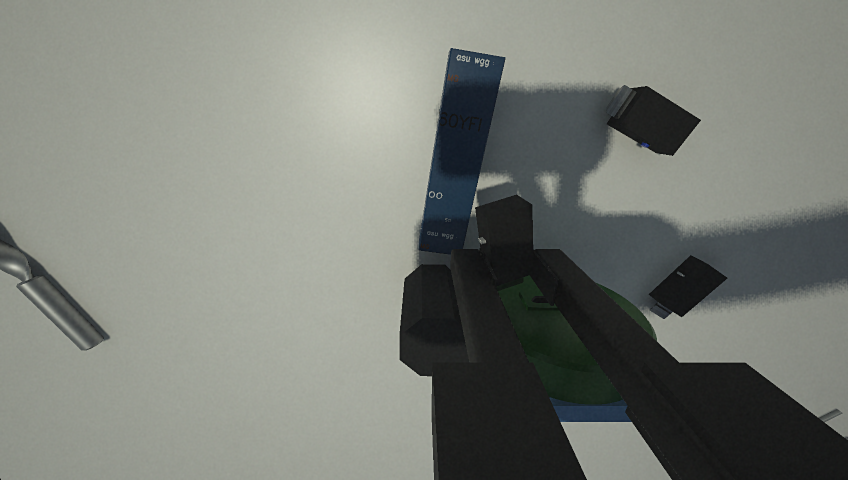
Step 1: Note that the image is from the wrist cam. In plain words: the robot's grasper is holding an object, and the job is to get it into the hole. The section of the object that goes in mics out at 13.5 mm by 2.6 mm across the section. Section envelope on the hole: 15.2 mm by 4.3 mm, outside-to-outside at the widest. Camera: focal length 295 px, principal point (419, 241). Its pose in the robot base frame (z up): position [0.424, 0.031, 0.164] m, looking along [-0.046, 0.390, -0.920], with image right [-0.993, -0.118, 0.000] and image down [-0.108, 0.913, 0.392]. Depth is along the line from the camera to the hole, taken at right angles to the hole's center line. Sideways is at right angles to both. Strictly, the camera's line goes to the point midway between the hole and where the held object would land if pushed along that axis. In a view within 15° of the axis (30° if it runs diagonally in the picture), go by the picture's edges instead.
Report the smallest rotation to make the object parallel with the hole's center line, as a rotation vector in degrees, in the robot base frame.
[8, 1, -12]
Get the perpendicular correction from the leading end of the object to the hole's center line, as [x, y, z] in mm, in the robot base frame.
[-19.9, -2.4, -1.3]
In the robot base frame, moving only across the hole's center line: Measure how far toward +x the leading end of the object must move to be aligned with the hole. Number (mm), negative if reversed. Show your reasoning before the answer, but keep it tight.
Move to the right ≈ 17.8 mm, along [-0.91, -0.11, 0.40]
Move away from the viewer ≈ 9.2 mm, along [-0.40, -0.05, -0.92]
x: 17.8 × -0.91 + 9.2 × -0.4 = -19.9 mm
So: -19.9
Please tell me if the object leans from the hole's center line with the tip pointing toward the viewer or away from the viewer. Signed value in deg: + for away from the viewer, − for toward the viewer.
12
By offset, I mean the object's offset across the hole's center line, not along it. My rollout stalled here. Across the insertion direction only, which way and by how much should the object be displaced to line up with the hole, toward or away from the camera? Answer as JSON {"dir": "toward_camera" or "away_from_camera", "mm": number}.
{"dir": "away_from_camera", "mm": 9.2}
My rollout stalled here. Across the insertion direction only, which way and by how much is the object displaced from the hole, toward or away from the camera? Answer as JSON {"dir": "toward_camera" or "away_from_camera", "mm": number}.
{"dir": "toward_camera", "mm": 9.2}
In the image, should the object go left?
No
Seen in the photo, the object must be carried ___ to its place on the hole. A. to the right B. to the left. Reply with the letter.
A
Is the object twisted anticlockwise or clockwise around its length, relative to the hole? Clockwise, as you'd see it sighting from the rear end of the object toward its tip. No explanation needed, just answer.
anticlockwise
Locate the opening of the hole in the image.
(548, 299)
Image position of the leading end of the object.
(508, 285)
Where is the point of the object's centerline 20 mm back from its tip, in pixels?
(506, 249)
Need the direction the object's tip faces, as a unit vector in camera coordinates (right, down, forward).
[0.21, 0.84, 0.51]
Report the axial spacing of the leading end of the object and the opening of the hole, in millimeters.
8.5
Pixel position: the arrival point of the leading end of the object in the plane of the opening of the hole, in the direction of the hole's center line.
(506, 300)
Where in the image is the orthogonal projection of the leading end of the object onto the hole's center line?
(551, 283)
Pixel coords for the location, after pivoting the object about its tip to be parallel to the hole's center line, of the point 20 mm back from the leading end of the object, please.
(514, 245)
